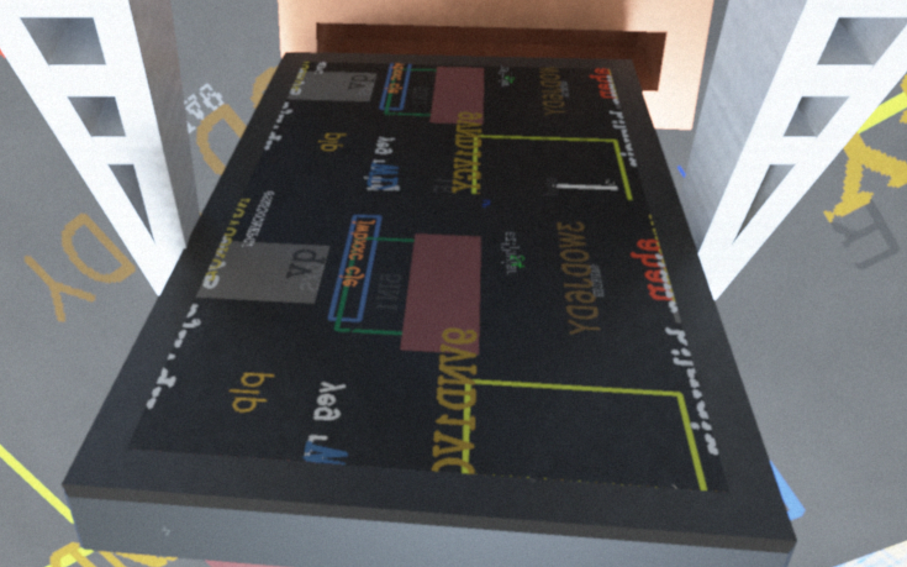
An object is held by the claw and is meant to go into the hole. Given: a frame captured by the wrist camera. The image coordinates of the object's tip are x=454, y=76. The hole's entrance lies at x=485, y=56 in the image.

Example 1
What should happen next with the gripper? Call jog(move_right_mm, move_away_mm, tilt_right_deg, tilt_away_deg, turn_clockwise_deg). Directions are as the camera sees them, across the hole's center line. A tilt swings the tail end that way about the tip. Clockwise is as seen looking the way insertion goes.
jog(4.8, -2.5, -2, -6, 0)
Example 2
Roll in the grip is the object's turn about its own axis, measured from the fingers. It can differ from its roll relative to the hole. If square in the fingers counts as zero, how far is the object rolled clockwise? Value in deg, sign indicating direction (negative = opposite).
-1
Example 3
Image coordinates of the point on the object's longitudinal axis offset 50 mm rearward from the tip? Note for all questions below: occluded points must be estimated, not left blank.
x=440, y=234
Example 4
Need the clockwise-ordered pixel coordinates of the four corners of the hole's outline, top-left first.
x=315, y=22, x=667, y=31, x=658, y=91, x=317, y=79
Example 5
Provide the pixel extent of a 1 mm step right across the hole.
5.8
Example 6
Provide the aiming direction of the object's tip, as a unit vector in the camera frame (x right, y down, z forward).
[0.11, -0.56, 0.82]
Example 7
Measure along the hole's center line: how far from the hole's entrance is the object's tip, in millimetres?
Hard to tell when looking along the axis: roughly 0 to 11 mm. A look from the side would settle it.
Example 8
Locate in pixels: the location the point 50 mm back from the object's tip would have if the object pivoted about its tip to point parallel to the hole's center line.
x=431, y=192
